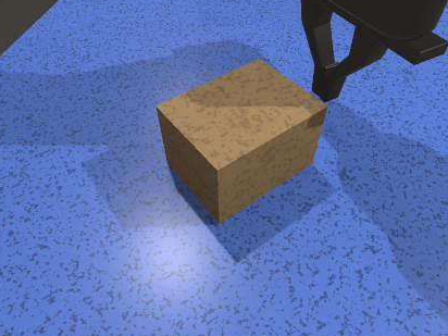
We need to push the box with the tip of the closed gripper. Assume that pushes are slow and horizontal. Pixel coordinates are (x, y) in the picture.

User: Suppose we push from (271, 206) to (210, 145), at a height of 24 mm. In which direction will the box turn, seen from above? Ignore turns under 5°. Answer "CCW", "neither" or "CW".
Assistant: CW
